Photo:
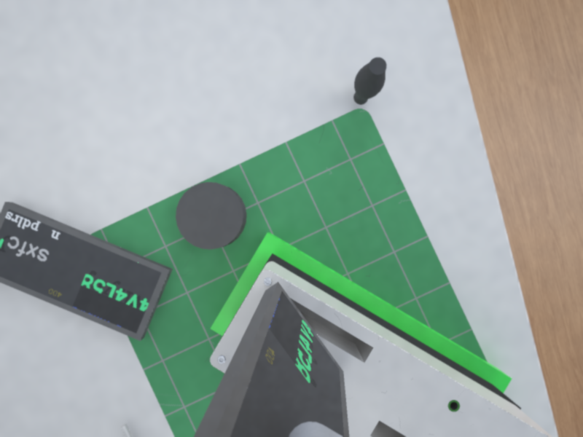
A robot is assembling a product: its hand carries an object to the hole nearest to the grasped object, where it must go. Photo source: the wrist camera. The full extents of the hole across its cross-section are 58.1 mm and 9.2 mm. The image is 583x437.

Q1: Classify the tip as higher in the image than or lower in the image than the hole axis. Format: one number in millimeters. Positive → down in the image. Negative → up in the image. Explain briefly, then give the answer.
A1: Tip at (304, 330), hole at (320, 326)
Gap along the axis ≈ 2.1 mm
Pushed straight in, it lands at (304, 329)
Its miss has a component of 3.5 px down in the image
Scale that way ≈ 1.95 px/mm
Offset = 3.5 / 1.95 = 1.8 mm
So: 1.8
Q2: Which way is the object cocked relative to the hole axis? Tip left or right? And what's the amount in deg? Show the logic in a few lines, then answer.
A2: Tip at (304, 330)
50 mm back along its center line: (298, 376)
If it were straight, that would be at (307, 362)
The difference has a component of 8.7 px left
At about 2.53 px/mm, that's 8.7 / 2.53 = 3.4 mm
Its tail end leans asin(3.4 / 50) = 4° that way, so its tip points right
So: right, 4°
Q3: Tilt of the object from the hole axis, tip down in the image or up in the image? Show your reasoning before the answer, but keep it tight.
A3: Tip at (304, 330)
50 mm back along its center line: (298, 376)
If it were straight, that would be at (307, 362)
The difference has a component of 14.7 px down in the image
At about 2.53 px/mm, that's 14.7 / 2.53 = 5.8 mm
Its tail end leans asin(5.8 / 50) = 7° that way, so its tip points up in the image
So: up
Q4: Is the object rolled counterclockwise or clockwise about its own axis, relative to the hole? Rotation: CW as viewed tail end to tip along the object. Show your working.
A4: Across its tip, its midline runs from (298, 335) to (311, 326)
Matched to the hole, that would run from (300, 337) to (308, 324)
So it's rolled about 24° clockwise
So: clockwise
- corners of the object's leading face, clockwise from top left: (265, 290), (278, 281), (343, 371), (330, 379)
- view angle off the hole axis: 14°
